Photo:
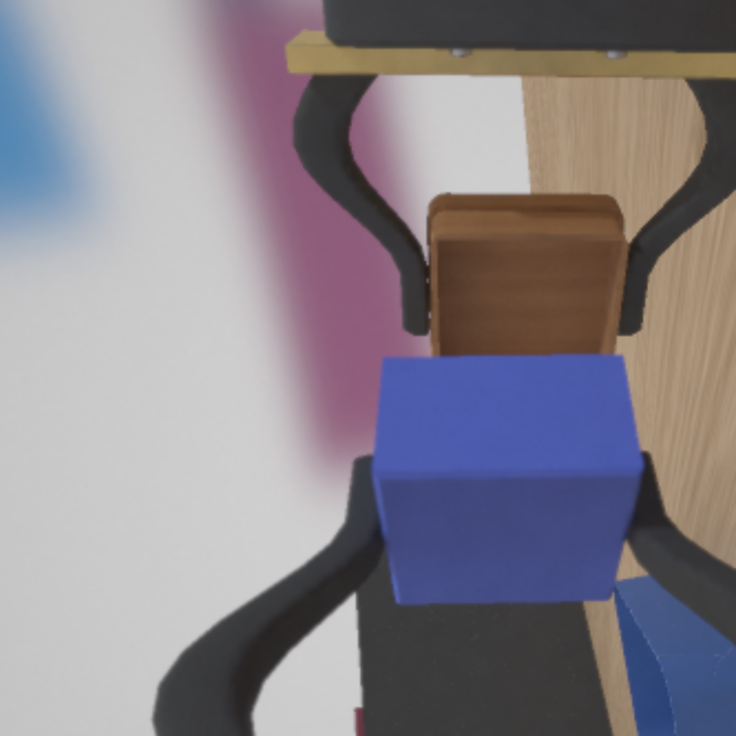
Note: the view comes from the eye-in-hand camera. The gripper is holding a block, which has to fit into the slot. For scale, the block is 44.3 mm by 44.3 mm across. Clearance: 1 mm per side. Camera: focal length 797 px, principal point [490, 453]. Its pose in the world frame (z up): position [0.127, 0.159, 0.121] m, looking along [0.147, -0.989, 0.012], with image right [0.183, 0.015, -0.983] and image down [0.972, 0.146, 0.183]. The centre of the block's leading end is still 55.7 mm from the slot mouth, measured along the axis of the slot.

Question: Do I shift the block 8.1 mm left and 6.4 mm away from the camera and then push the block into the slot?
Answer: Not yet. That move goes the wrong way. Swing the block's tail end 13.3° toward the camera, pivoting on its leading end. Move the block 8.1 mm right and 6.4 mm away from the camera. Then guide it straight in.
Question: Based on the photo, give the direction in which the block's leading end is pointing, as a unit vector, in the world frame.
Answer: [-0.67, -0.73, -0.11]
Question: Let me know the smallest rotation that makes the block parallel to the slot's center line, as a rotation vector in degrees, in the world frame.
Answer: [-3, 0, 13]
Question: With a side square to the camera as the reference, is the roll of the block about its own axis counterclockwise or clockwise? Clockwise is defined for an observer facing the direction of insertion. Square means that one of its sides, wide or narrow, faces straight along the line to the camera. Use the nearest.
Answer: Clockwise
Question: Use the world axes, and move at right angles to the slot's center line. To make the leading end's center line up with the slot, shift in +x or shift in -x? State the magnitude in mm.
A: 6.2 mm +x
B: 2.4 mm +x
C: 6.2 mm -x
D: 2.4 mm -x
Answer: A
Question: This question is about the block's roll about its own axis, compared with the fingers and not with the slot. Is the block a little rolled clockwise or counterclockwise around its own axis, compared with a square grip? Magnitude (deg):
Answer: Counterclockwise, 0.1°
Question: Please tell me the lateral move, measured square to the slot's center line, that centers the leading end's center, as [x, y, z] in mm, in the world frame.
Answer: [6.2, -2.8, -7.8]
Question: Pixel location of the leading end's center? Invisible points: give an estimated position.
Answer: [501, 430]
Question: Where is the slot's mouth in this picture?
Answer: [526, 323]
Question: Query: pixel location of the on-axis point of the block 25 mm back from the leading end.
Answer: [505, 532]
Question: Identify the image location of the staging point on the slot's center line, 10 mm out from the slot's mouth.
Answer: [528, 342]
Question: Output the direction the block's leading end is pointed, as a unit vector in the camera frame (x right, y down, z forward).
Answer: [-0.02, -0.78, 0.63]
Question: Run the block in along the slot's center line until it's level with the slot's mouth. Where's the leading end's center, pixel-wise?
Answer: [493, 304]
